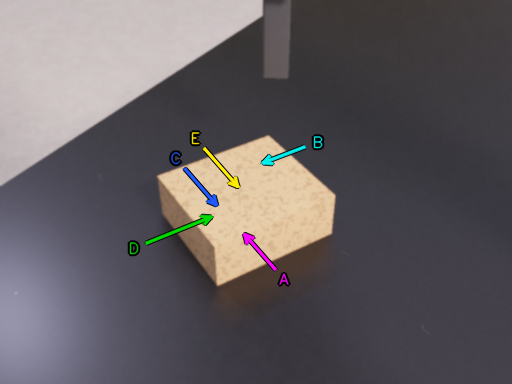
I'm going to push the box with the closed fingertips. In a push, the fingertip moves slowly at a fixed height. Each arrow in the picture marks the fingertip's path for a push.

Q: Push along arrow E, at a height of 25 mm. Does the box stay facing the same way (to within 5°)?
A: Yes

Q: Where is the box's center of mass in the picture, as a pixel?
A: (244, 204)
